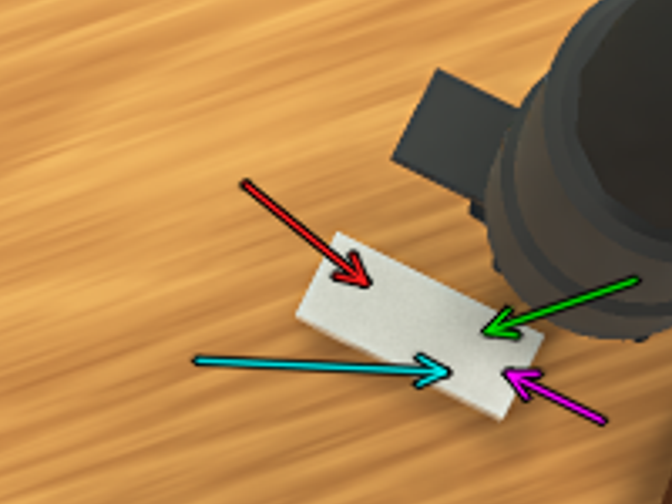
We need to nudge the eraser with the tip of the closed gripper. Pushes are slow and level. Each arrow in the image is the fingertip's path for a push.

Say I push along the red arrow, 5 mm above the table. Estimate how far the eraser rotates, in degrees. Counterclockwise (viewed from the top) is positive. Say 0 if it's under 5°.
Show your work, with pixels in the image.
The push goes from (245, 184) to (365, 282).
In the image, it goes mostly right.
The center of mass is at (419, 326).
The push's line passes through the center of mass.
Pushing right, through the center of mass, slides it with almost no turn.
Answer: 0
